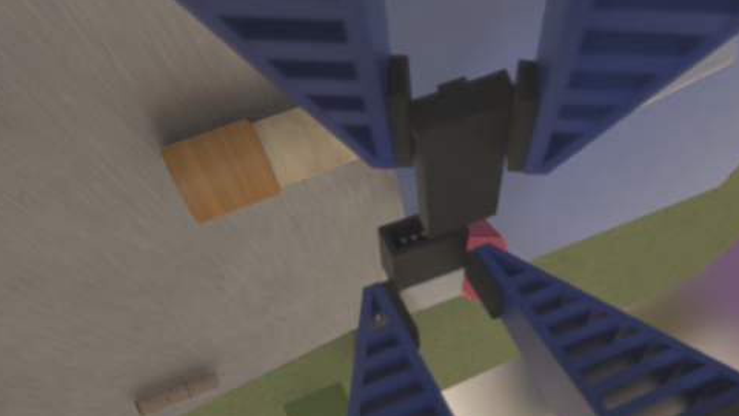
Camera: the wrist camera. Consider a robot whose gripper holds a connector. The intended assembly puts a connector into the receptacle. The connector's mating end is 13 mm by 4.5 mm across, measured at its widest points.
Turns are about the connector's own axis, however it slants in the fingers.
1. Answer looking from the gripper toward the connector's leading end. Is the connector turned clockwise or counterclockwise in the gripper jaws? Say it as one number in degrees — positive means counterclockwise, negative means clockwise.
24
